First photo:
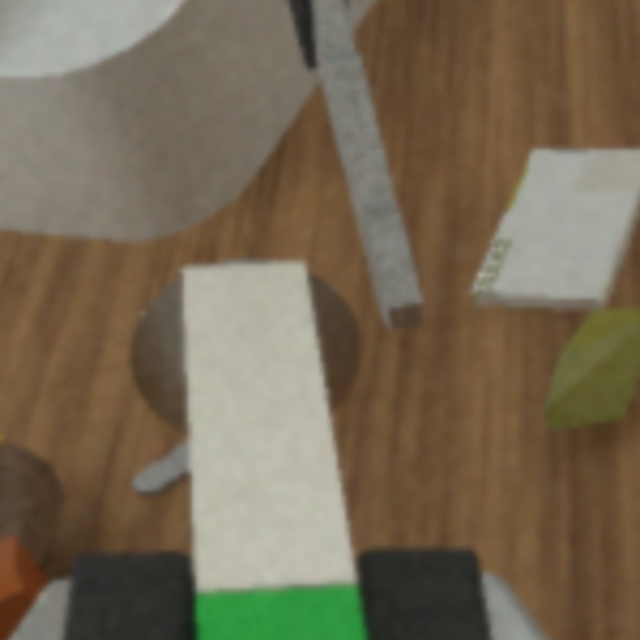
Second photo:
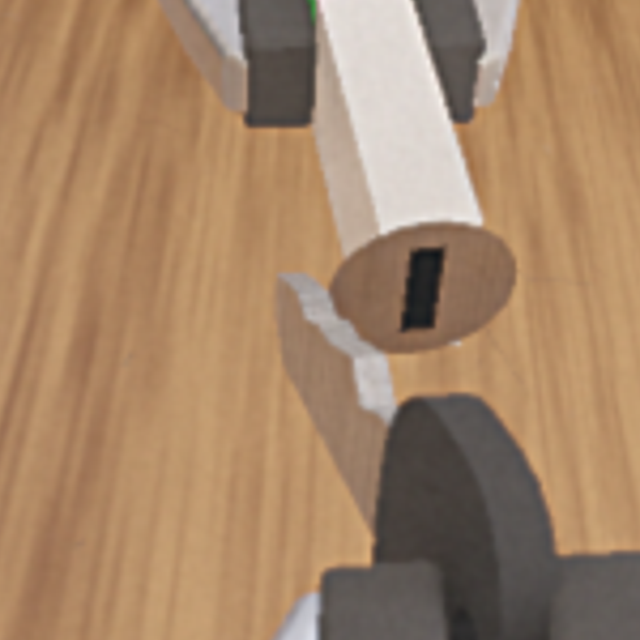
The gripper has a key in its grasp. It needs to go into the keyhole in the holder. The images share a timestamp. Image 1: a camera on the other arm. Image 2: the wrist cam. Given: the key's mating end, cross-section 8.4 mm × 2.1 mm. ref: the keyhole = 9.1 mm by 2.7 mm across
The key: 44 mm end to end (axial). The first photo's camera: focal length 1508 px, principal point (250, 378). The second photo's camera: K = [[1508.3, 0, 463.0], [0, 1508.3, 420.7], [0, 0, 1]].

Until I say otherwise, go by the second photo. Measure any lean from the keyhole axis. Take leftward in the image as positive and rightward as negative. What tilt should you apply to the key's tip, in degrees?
-10°
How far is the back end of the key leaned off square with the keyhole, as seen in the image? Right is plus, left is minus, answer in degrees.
10°
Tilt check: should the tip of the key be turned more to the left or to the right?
right
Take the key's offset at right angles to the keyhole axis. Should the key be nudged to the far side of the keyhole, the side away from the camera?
Yes
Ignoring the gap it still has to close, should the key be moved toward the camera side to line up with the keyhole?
No
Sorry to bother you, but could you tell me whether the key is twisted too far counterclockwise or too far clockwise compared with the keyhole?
Clockwise
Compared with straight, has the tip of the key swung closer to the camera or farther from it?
farther
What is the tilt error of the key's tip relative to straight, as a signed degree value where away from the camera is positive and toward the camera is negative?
+19°
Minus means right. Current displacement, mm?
9 mm
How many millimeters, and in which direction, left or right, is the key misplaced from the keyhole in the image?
9 mm, left
